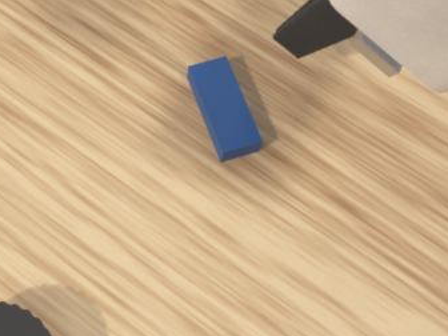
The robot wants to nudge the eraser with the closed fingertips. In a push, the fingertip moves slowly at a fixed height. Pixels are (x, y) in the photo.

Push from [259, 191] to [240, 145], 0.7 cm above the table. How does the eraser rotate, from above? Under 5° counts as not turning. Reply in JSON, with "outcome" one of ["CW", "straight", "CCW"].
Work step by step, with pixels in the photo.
In the photo, it goes mostly up.
The center of mass is at [223, 108].
The push's line passes through the center of mass.
Pushing up, through the center of mass, slides it with almost no turn.
Answer: {"outcome": "straight"}
